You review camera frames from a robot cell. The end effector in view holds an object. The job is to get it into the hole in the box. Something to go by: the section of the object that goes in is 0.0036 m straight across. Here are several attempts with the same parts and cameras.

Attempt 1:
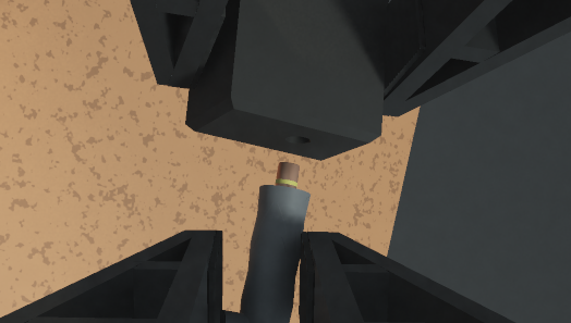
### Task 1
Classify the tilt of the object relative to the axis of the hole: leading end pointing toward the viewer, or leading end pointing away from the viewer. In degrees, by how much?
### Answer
Toward, 3.6°
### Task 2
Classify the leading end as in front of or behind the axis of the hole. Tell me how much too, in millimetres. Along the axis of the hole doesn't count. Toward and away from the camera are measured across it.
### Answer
Behind, 3.8 mm
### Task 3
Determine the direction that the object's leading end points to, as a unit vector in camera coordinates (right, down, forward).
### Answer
[0.16, -0.98, 0.15]

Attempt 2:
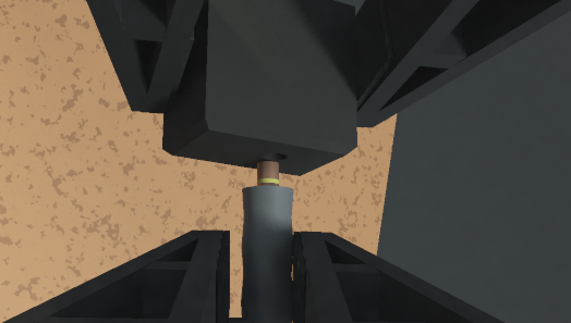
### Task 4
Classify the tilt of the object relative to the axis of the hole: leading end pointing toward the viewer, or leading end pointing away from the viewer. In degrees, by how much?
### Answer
Toward, 5.9°
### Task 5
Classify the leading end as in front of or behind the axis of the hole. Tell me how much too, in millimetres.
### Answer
Behind, 2.3 mm
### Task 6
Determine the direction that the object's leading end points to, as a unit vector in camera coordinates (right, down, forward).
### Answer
[0.01, -0.99, 0.14]

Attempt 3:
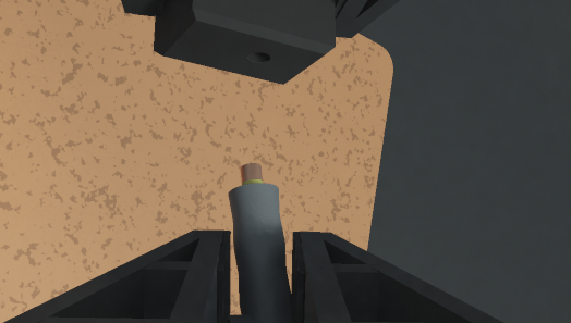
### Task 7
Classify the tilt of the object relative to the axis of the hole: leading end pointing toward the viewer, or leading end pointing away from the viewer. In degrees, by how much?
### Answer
Away, 2.3°
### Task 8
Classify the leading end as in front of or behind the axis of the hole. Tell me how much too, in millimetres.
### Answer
Behind, 1.5 mm
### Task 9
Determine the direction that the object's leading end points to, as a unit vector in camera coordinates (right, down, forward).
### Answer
[-0.11, -0.95, 0.31]

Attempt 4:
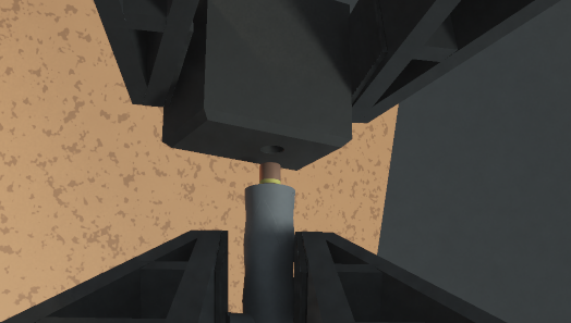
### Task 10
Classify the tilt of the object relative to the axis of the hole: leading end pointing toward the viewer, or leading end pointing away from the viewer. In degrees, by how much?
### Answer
0.0°
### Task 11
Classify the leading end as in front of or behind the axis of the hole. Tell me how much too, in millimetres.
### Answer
Behind, 2.0 mm
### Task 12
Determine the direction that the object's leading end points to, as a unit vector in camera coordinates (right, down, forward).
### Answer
[0.01, -0.96, 0.27]

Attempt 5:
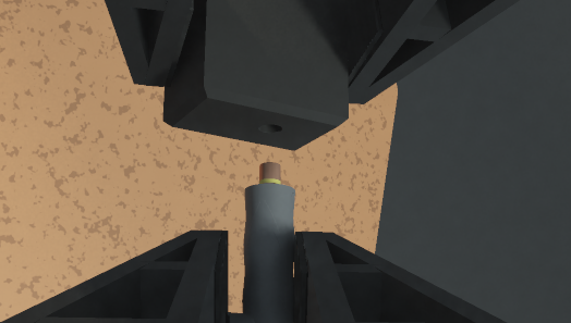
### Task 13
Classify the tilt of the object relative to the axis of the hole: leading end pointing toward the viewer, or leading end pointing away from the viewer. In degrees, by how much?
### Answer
0.0°
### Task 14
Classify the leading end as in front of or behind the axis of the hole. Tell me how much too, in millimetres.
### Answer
0.0 mm
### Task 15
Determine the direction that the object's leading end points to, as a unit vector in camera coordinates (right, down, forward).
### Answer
[0.01, -0.96, 0.27]

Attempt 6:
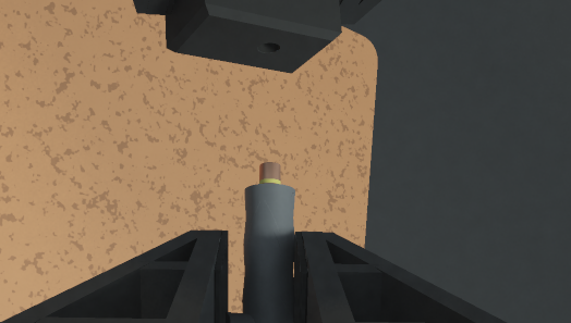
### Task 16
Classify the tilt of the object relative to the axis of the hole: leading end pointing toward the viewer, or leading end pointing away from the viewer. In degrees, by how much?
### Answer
0.0°
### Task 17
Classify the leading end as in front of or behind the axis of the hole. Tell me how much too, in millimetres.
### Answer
In front, 3.3 mm
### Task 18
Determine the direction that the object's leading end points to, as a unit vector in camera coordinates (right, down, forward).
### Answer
[0.01, -0.96, 0.27]
